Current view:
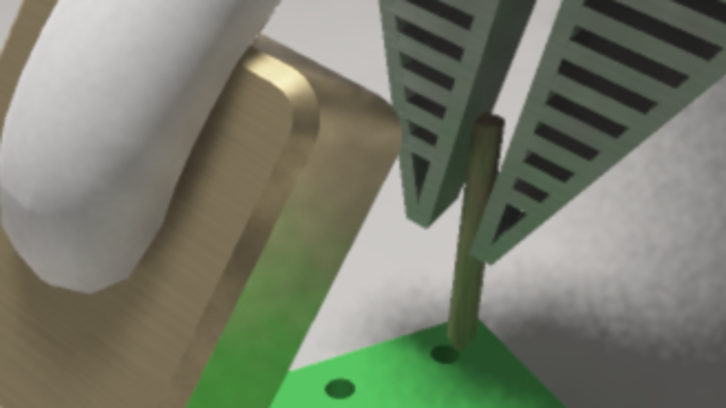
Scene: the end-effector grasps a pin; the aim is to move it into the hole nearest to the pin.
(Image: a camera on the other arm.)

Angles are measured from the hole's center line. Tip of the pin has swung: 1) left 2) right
1

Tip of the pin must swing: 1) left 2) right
2

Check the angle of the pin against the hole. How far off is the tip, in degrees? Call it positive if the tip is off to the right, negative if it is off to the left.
-4°

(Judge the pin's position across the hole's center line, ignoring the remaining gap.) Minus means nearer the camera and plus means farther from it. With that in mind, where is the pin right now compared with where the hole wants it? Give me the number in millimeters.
-1.7 mm

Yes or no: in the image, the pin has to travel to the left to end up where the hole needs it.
Yes

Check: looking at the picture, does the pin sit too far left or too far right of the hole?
Too far right
